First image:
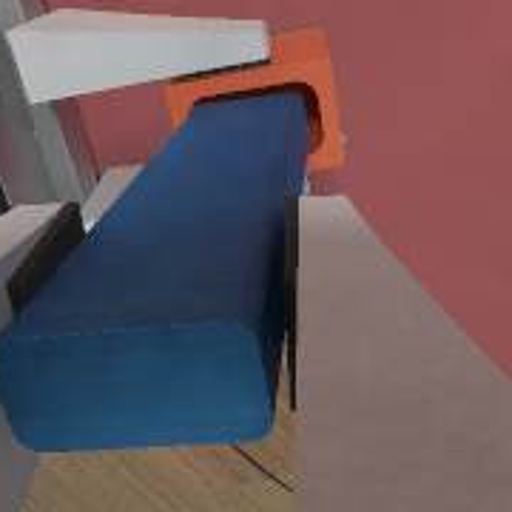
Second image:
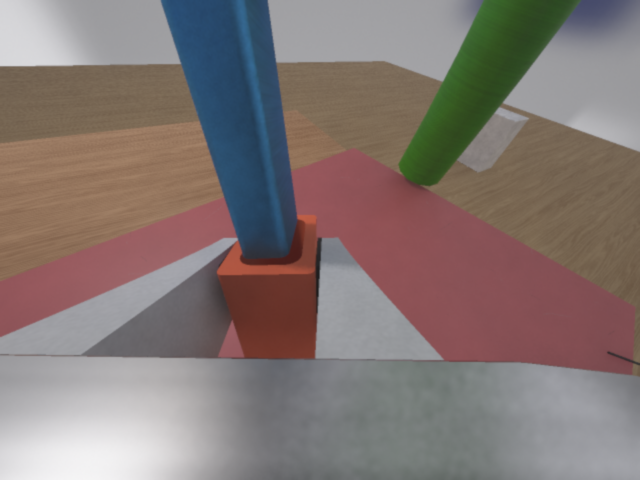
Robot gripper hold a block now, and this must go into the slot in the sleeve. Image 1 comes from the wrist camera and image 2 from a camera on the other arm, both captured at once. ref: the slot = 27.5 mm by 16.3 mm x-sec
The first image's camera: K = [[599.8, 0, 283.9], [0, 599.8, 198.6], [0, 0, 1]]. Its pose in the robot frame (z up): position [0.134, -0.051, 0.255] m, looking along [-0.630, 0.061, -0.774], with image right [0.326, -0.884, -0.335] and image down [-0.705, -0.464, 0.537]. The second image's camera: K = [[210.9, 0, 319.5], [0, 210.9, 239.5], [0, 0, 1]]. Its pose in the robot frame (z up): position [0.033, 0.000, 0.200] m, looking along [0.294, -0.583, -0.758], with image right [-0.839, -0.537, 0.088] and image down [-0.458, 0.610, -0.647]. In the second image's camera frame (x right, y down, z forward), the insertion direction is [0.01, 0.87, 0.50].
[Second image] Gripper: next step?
Tilt the block's tail end 4 degrees right, pivoting on its tip. Then slide it straight in.

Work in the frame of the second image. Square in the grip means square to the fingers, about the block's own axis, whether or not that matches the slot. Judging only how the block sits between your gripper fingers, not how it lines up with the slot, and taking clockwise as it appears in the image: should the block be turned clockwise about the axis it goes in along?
Yes

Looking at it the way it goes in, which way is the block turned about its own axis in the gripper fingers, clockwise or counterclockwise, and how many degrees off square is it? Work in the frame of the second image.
6° counterclockwise
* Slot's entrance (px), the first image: (256, 126)
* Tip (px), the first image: (251, 126)
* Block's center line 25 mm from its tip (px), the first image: (232, 167)
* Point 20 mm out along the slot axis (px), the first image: (248, 162)
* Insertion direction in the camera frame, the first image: [0.03, -0.43, 0.90]
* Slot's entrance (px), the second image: (277, 237)
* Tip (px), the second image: (273, 234)
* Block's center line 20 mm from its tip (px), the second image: (259, 164)
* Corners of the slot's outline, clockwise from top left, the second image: (261, 219), (306, 218), (300, 264), (234, 265)
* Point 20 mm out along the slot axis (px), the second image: (268, 169)
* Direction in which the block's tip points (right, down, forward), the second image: [0.07, 0.84, 0.53]
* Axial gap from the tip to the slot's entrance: 2 mm
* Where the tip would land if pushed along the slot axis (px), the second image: (274, 239)
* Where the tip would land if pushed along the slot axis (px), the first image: (251, 124)

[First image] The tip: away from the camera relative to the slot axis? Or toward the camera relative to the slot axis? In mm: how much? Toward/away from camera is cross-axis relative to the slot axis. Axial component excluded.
0 mm
